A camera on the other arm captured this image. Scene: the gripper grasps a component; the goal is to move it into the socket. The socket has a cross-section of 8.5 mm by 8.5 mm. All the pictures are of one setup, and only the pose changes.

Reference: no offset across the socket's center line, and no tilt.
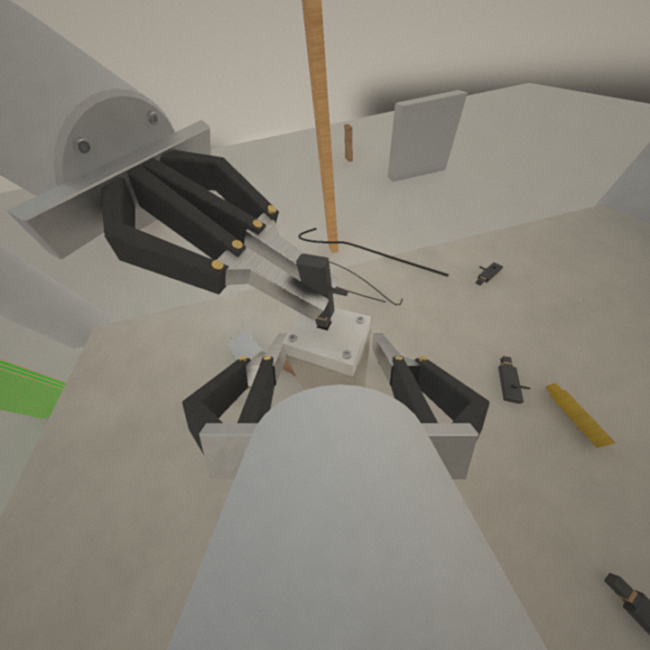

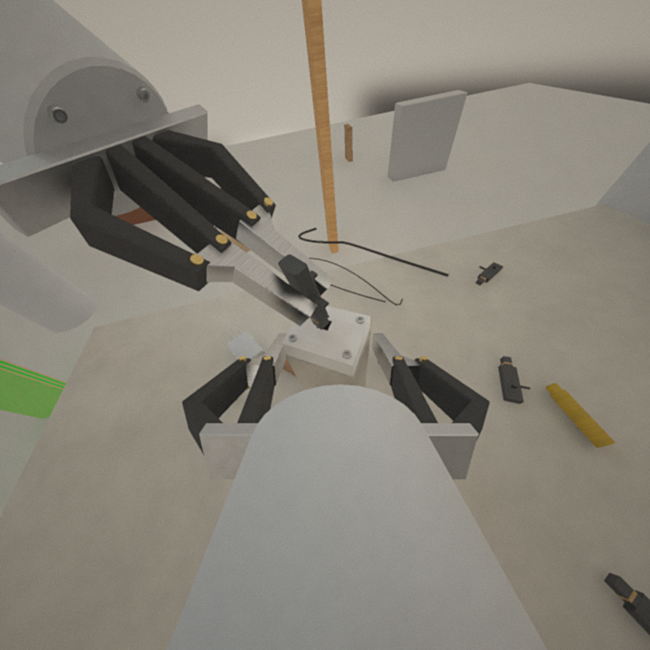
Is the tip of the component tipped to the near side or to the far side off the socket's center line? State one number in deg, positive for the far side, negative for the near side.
0.5
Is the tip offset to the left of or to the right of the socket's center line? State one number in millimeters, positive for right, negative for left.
-1.6
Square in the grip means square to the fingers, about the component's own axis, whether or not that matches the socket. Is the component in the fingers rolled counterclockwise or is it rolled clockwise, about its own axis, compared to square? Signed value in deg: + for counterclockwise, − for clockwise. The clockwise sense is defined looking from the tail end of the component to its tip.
-23.4
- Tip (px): [321, 323]
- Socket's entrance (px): [324, 324]
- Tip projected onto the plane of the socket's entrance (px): [322, 328]

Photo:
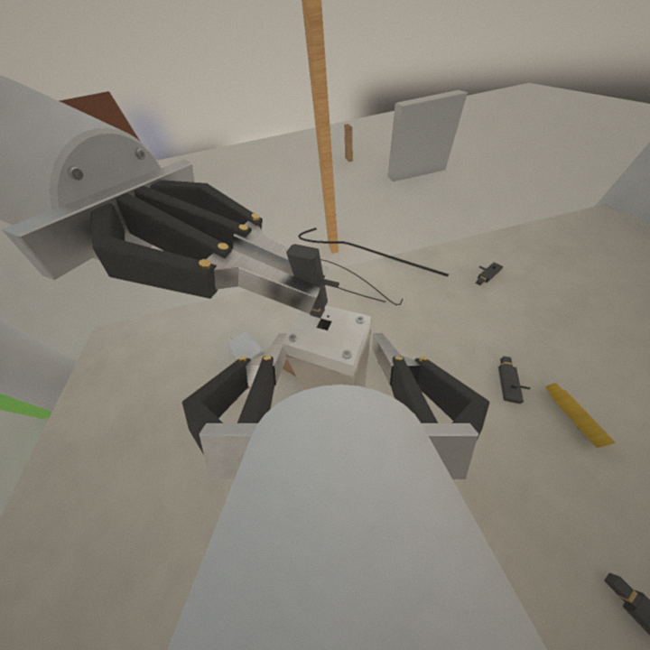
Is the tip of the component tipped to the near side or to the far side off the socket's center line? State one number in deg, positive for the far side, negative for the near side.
2.2
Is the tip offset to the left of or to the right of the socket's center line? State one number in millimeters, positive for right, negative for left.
-2.7
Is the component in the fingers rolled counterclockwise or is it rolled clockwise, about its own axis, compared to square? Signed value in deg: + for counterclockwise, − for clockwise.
-11.2
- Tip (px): [317, 312]
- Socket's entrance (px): [324, 324]
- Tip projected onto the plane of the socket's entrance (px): [319, 318]

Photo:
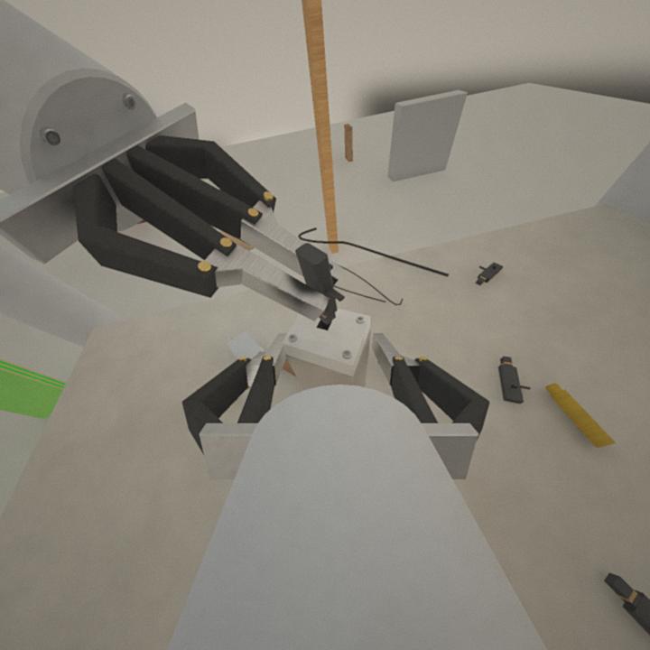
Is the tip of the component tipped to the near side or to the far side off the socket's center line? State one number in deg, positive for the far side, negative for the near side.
2.1
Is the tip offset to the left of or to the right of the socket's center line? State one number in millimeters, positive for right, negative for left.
2.8
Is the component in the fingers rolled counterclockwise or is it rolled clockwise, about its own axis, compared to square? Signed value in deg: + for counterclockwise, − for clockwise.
-26.2
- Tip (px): [327, 318]
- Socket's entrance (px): [324, 324]
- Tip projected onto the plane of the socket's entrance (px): [329, 327]

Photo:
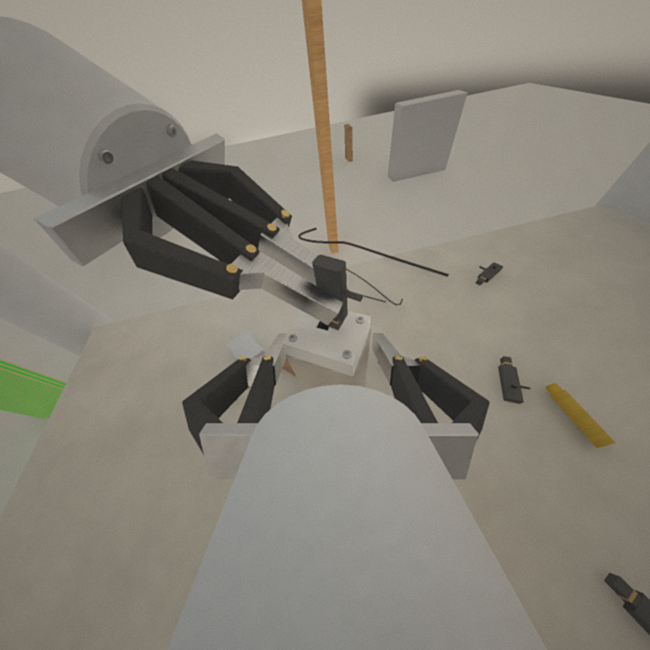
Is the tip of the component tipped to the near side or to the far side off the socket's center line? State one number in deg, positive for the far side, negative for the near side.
0.0
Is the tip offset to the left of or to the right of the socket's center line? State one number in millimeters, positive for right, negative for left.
7.6
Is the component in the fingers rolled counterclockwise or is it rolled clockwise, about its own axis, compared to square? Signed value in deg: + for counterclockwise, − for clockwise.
-7.4
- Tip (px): [335, 324]
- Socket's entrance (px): [324, 324]
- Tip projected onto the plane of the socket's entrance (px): [336, 326]
